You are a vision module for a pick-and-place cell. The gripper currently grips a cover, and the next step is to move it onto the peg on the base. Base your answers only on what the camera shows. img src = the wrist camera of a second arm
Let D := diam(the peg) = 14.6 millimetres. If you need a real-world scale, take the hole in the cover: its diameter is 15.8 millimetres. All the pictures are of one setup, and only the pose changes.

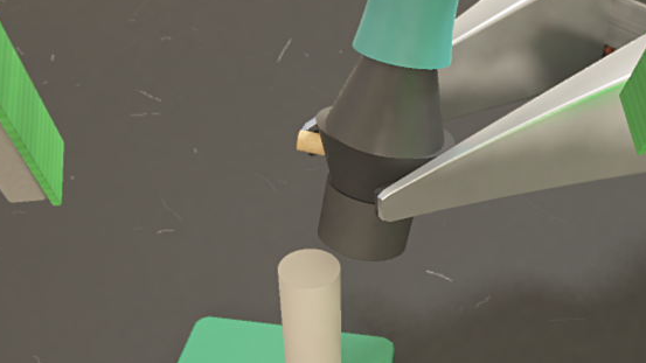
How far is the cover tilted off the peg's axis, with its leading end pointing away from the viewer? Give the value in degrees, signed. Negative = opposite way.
-9
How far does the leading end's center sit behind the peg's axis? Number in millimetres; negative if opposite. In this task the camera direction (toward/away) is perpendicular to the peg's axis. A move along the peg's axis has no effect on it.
7.5
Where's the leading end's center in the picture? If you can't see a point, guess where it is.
(361, 238)
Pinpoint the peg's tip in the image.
(309, 268)

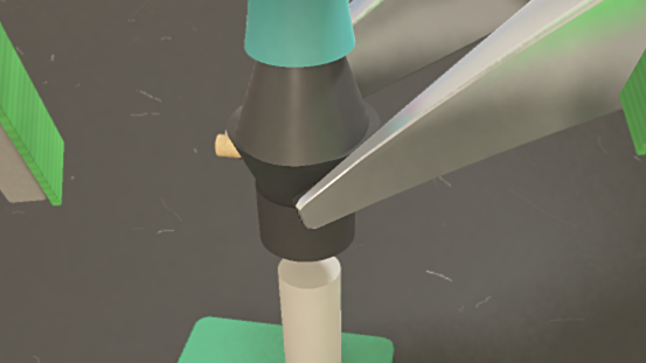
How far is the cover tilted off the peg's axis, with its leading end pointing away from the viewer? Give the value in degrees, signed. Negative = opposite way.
0
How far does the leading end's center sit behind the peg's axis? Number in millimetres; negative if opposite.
0.0
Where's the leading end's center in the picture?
(307, 233)
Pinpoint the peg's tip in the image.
(309, 268)
